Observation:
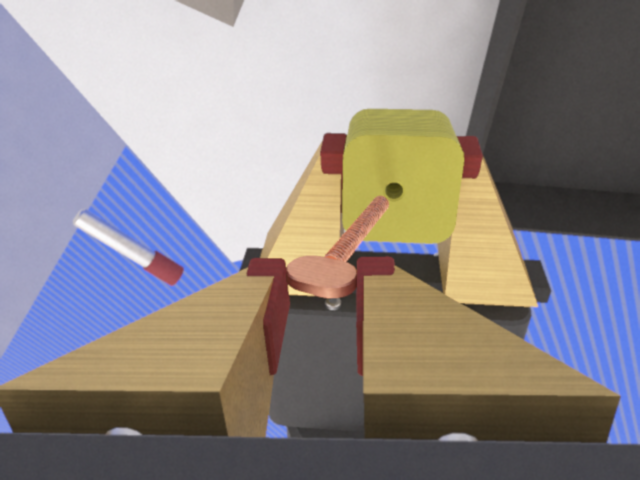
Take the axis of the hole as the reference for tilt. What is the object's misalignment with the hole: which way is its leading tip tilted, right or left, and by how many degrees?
Right, 19 degrees
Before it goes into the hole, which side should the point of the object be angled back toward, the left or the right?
It should be angled back toward the left.
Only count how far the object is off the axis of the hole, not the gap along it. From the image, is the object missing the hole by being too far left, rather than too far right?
Yes
